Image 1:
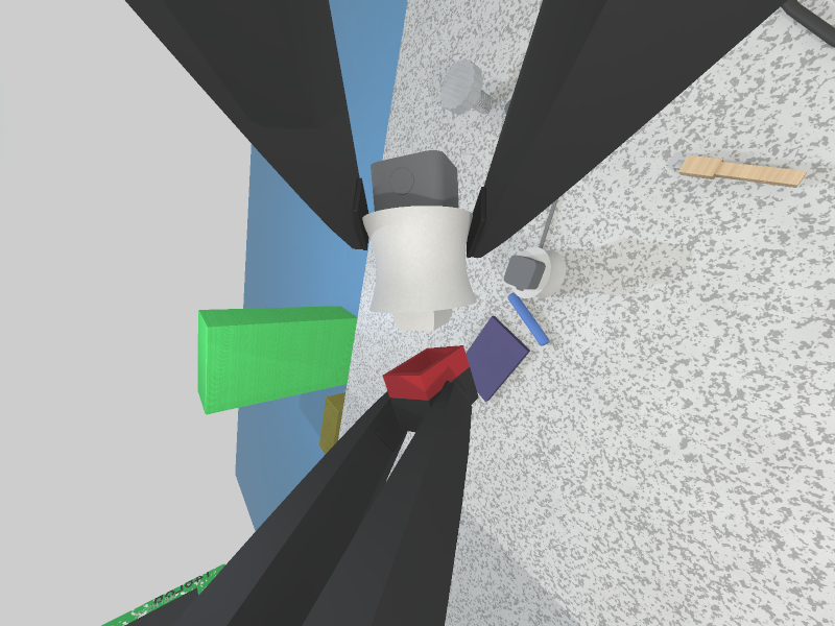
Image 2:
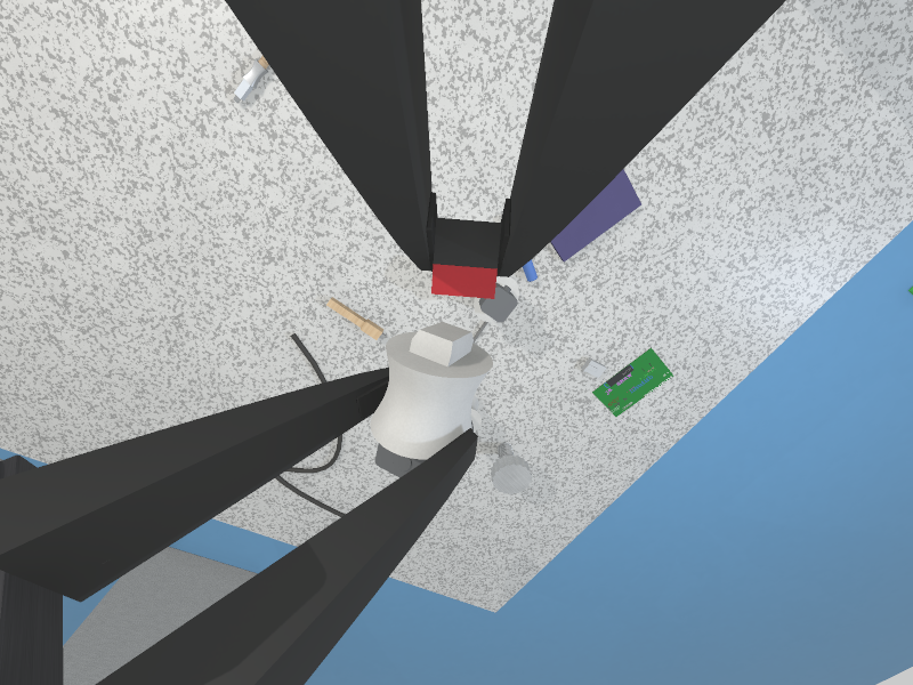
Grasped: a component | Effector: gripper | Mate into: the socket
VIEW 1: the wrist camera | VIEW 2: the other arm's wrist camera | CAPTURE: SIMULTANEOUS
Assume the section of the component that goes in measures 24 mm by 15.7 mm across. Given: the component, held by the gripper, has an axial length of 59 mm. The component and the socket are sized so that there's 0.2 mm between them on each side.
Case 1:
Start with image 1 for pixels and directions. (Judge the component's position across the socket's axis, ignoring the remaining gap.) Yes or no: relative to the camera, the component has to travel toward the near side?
No

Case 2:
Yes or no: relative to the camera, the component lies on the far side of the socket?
No

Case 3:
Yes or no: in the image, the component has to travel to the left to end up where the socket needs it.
Yes

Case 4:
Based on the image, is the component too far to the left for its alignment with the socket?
No

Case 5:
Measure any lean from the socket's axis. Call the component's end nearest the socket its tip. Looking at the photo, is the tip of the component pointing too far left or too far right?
It's pointing too far left.

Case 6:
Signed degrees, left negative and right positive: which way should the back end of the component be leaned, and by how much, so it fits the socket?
-13°
